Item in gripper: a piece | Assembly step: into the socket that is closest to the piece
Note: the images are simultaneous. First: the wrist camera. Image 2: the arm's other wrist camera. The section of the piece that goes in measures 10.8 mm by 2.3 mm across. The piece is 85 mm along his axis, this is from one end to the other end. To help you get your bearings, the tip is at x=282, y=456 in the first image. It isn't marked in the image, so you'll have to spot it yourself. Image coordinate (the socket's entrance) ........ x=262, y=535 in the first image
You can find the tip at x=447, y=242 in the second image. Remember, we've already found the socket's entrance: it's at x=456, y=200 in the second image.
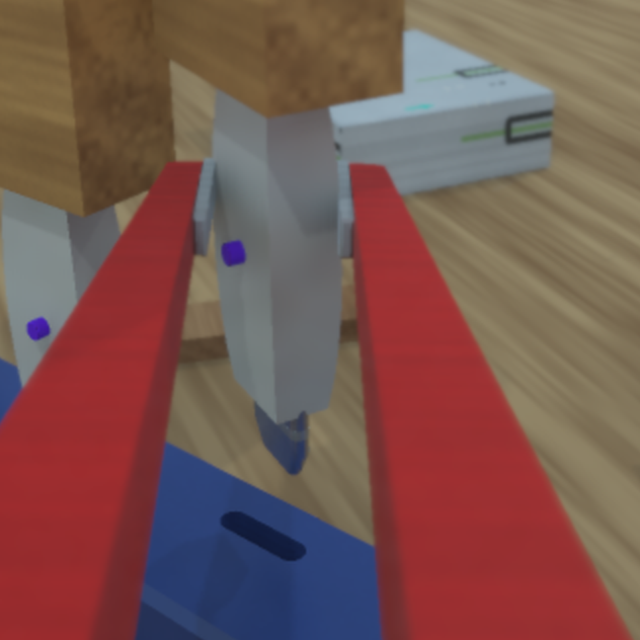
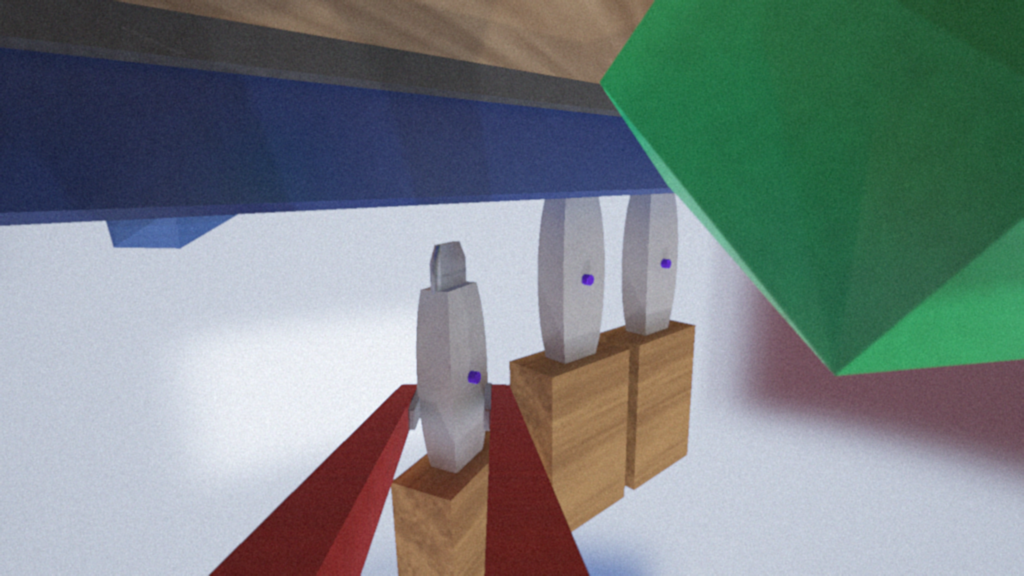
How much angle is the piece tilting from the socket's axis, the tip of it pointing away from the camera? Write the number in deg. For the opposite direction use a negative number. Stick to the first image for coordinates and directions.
0
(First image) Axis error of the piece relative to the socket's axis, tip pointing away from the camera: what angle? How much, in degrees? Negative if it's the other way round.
0
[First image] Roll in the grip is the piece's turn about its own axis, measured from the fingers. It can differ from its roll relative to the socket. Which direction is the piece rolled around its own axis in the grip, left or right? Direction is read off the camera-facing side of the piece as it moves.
Right
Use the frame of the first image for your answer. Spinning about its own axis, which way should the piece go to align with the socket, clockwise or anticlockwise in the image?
It should go anticlockwise.
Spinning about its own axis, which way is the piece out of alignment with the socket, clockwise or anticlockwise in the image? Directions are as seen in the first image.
It's out clockwise.
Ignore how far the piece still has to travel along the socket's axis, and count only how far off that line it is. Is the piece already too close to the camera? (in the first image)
No
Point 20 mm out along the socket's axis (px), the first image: x=256, y=381
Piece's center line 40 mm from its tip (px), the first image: x=272, y=119
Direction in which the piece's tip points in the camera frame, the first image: [0.02, 0.93, 0.36]
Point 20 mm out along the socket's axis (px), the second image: x=461, y=307
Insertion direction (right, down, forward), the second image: [-0.02, -0.98, -0.22]
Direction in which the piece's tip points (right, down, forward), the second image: [-0.02, -0.98, -0.22]
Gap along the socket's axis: 8 mm
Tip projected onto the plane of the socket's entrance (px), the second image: x=445, y=200
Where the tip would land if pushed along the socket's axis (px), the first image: x=283, y=515
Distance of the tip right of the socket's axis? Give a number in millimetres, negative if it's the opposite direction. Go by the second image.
-2
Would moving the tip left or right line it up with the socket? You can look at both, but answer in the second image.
Right
